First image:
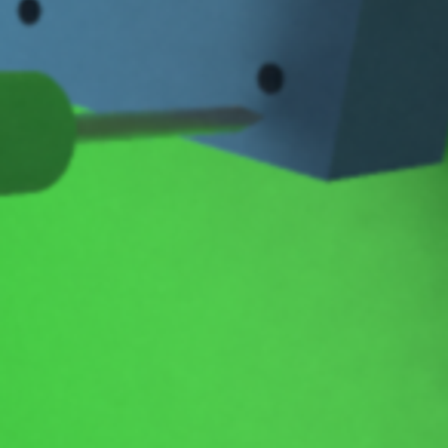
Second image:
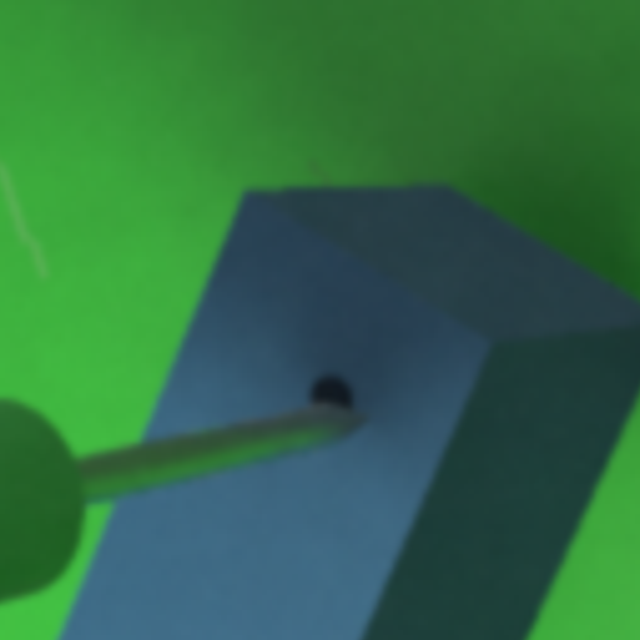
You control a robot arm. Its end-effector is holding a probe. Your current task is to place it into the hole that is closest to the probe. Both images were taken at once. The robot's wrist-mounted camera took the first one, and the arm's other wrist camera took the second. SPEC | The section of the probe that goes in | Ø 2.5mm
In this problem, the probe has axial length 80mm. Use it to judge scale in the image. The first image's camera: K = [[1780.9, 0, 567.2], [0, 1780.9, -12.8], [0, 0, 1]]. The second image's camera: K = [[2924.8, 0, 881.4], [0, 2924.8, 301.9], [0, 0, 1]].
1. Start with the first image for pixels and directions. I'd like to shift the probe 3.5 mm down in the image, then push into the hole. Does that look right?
No. That move goes the wrong way. Tilt the probe's rear end 3.0° towards the camera, pivoting on its tip. Move the probe 3.5 mm up in the image. Then guide it straight in.
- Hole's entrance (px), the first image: [270, 78]
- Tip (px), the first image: [262, 117]
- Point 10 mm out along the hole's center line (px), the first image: [205, 82]
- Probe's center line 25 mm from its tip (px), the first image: [70, 129]
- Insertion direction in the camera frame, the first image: [0.42, 0.01, 0.91]
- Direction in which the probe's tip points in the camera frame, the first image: [0.47, 0.03, 0.88]
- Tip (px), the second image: [367, 417]
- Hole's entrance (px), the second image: [331, 401]
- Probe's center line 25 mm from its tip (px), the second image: [68, 483]
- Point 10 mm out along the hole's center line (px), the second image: [226, 415]
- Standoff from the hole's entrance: 1.5 mm
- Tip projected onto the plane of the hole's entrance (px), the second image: [382, 415]
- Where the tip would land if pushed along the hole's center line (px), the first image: [272, 116]
